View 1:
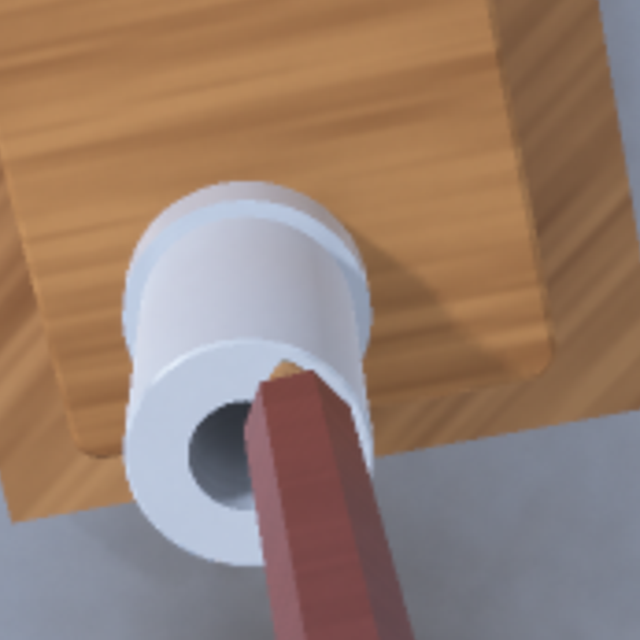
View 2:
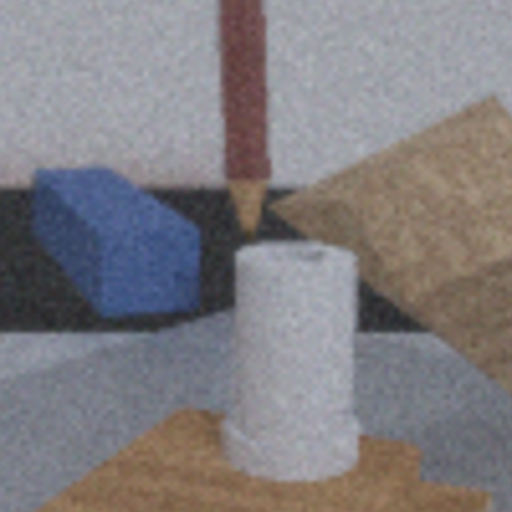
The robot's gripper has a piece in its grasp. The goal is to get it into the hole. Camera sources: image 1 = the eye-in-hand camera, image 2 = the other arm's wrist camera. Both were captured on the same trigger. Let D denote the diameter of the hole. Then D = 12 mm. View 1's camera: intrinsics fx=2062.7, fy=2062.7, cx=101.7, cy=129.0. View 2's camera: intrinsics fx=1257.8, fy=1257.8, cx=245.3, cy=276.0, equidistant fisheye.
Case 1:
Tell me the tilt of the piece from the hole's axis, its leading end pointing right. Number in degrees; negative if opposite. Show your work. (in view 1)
Leading end at (284, 363)
30 mm back along its center line: (316, 509)
If it were straight, that would be at (293, 510)
The difference has a component of 22.9 px right
At about 12.39 px/mm, that's 22.9 / 12.39 = 1.8 mm
Its rear end leans asin(1.8 / 30) = 3° that way, so its leading end points left
=> -3
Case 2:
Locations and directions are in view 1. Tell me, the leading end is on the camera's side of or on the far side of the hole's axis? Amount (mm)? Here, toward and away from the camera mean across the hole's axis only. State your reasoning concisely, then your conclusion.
View 1: leading end at (284, 363), hole at (248, 456)
View 2: leading end at (249, 241), hole at (296, 255)
Let g be the gap along the axis, d the offset away from view 1's camera, and s the offset to the right in view 1
s ≈ 3.8 mm
In view 1 it looks -8.7 mm out along the axis: 0.43 g + 0.9 d - 0.02 s = -8.7
In view 2 it looks 2.4 mm out along the axis: 0.97 g + 0.2 d + 0.11 s = 2.4
Solving: g = 4.5 mm, d = -11.7 mm
=> 11.7 mm to the camera's side
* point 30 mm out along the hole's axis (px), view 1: (250, 611)
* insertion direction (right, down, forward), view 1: [0.06, -0.29, 0.96]
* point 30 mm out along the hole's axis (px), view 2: (299, 107)
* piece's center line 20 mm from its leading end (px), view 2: (245, 139)
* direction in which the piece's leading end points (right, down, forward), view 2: [0.04, 0.98, 0.21]
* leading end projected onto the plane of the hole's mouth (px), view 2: (249, 263)
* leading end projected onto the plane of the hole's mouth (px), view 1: (283, 345)
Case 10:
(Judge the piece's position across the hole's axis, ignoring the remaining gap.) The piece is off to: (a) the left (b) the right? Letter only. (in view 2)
a
